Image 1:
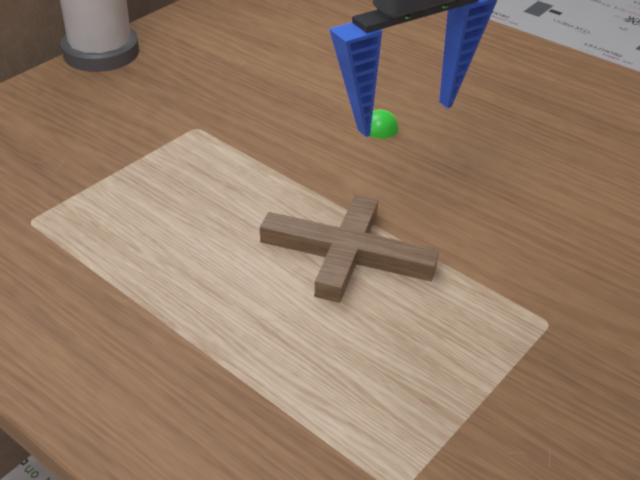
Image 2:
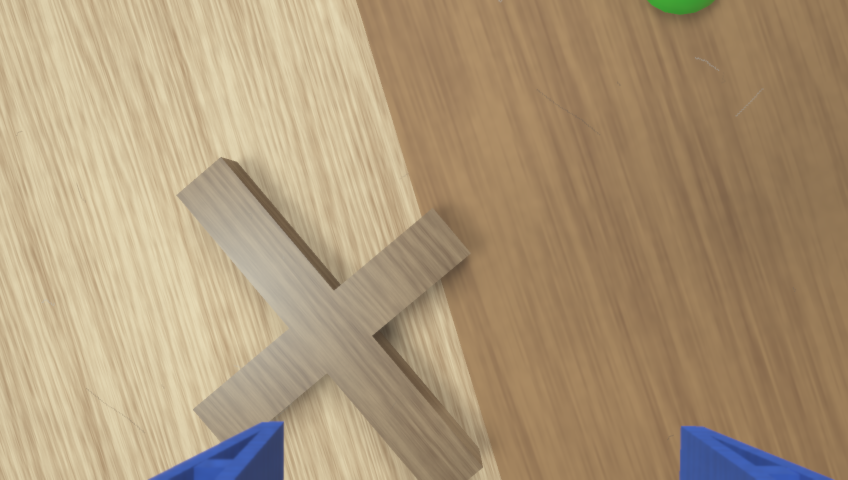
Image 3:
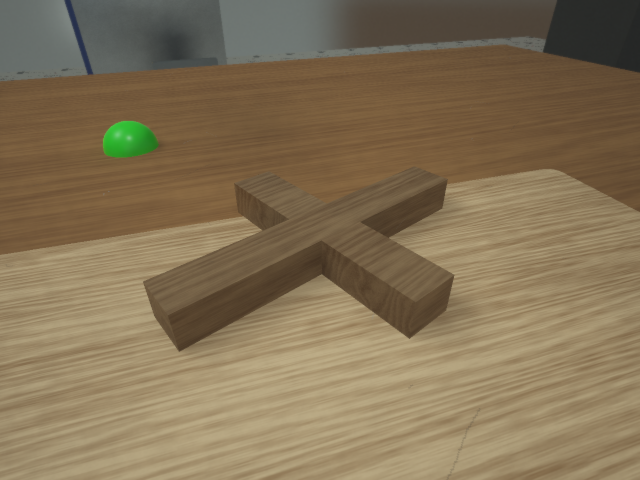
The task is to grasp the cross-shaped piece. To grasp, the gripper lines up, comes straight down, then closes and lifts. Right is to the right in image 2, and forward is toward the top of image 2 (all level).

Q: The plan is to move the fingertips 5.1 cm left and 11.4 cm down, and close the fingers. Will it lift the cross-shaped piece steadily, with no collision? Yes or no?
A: Yes

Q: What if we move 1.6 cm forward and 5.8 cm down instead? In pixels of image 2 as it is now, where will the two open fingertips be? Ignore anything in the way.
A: (333, 318) and (596, 320)
